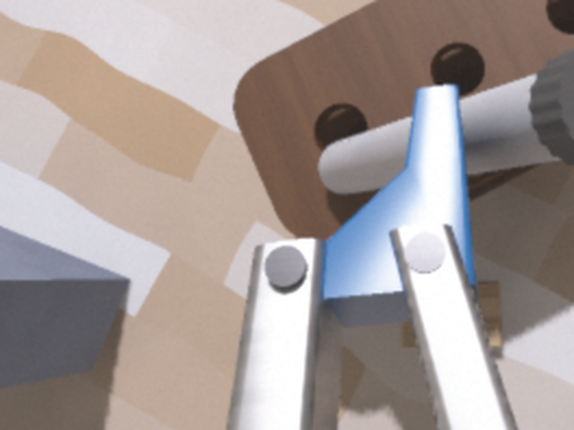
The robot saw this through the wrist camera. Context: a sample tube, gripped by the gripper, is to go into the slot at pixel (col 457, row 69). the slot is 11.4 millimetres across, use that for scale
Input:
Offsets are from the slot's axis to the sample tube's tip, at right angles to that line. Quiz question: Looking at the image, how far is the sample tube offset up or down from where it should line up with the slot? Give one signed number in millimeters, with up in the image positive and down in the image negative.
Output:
-20.3 mm
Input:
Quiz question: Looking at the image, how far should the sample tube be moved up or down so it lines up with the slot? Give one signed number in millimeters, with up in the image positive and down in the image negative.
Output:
+20.3 mm
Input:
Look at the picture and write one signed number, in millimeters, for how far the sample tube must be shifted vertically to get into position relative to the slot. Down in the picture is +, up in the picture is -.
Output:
-20.3 mm
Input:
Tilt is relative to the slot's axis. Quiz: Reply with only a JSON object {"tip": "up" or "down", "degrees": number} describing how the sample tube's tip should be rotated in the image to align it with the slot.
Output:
{"tip": "down", "degrees": 1.6}
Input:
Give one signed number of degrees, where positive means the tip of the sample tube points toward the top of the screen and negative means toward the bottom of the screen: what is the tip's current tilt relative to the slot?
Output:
1.6
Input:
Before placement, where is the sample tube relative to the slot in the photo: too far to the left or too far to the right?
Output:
It's too far to the left.
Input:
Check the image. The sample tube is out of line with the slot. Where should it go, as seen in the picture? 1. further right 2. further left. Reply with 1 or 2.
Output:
1
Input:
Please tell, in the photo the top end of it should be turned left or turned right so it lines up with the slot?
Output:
left
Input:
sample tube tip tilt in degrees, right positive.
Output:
-29.2
